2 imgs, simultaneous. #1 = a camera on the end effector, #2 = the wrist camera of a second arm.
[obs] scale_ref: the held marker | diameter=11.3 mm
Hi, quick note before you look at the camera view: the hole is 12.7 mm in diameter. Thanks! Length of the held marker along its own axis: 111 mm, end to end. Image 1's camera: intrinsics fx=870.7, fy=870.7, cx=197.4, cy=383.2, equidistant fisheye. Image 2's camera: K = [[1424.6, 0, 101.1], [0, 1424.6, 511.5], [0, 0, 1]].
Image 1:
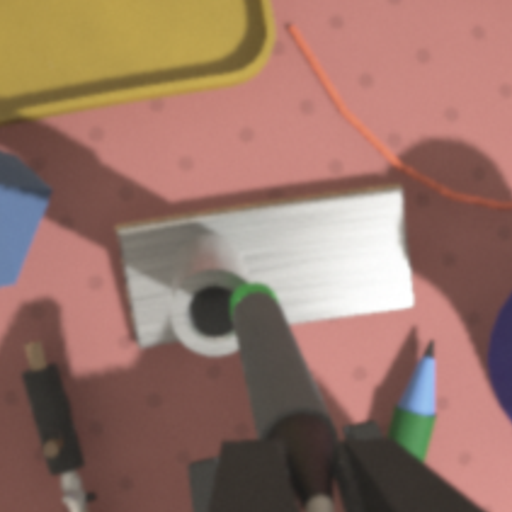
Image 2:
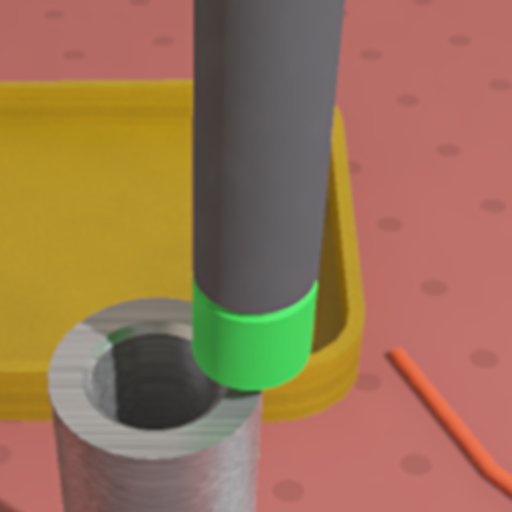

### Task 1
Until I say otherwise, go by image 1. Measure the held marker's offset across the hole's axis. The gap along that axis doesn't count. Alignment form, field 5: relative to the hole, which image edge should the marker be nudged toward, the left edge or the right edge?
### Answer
Left edge

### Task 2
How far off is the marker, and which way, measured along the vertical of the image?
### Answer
2.4 mm toward the top
